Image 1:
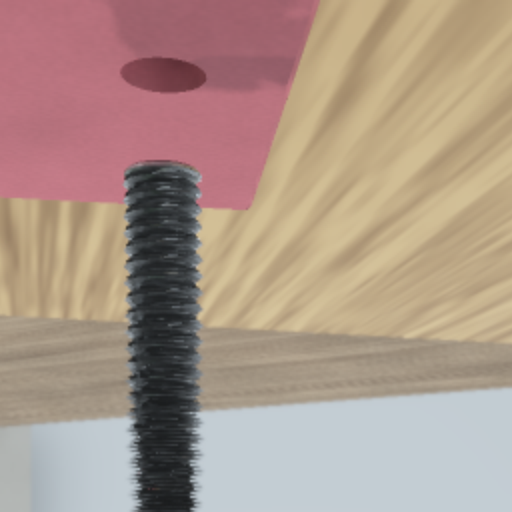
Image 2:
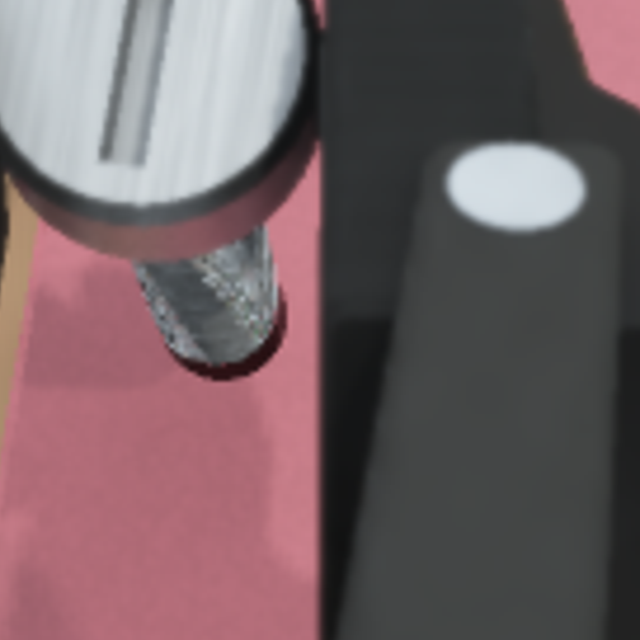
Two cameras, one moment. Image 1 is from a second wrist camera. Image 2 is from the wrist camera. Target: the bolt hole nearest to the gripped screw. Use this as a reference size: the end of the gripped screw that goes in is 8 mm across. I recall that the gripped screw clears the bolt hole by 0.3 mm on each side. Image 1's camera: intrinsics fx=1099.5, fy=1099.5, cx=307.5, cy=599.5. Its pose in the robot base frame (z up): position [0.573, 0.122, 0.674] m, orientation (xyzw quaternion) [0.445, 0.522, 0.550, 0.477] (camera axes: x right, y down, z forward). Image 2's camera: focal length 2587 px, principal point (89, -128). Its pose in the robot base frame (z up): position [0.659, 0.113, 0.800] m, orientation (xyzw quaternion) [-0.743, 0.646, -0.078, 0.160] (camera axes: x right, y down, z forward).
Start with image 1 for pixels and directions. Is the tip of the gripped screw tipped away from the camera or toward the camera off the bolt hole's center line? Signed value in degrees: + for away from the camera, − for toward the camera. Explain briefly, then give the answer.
If it were straight, the gripped screw would be seen about 72° from end-on
It's seen about 73° from end-on
Its back end leans 73 - 72 = 1° away from the camera, so its tip points toward the camera
=> -1

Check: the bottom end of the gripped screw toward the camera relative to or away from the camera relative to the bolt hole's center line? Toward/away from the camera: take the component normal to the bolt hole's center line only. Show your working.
Tip at (162, 171), bolt hole at (163, 75)
Gap along the axis ≈ 9.8 mm
Pushed straight in, it lands at (162, 71)
Its miss has a component of 4.1 px toward the camera
Scale that way ≈ 4.12 px/mm
Offset = 4.1 / 4.12 = 1.0 mm
=> Toward
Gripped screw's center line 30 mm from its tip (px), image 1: (165, 471)
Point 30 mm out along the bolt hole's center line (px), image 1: (163, 376)
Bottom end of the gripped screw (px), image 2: (216, 303)
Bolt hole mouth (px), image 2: (222, 315)
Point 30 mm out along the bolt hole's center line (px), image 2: (200, 219)
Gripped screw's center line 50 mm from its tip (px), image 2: (155, 90)
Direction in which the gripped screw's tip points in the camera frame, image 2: [0.10, 0.35, 0.93]
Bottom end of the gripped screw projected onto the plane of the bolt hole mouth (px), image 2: (222, 330)
